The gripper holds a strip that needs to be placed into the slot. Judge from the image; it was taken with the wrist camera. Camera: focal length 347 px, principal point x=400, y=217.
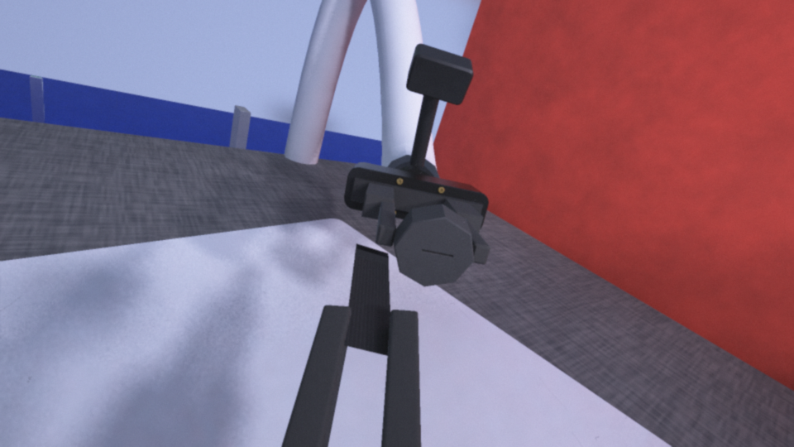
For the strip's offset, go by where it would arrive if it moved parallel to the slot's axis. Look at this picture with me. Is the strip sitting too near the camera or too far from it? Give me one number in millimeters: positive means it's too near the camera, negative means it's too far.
+10 mm

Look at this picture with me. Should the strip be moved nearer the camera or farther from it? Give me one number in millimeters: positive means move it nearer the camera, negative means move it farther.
-10 mm

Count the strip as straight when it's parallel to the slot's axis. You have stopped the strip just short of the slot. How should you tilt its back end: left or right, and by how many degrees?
Left, 3°

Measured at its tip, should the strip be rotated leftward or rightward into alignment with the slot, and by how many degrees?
Rightward, 3°

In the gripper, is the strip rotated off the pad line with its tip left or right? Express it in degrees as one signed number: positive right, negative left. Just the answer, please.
-4

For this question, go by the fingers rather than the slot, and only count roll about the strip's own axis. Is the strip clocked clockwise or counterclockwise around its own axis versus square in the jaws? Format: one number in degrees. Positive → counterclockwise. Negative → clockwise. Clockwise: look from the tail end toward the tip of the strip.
-18

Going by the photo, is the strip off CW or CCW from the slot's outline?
It's off 9° CW.

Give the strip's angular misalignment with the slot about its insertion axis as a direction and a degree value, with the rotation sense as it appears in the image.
clockwise 9 deg
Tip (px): x=372, y=248
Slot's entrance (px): x=437, y=253
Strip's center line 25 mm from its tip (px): x=370, y=283
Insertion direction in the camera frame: [0.01, -0.43, 0.90]
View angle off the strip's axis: 31°
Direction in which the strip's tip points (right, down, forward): [-0.05, -0.44, 0.89]
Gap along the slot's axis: 12 mm
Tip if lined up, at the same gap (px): x=439, y=267
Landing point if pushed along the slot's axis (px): x=374, y=235
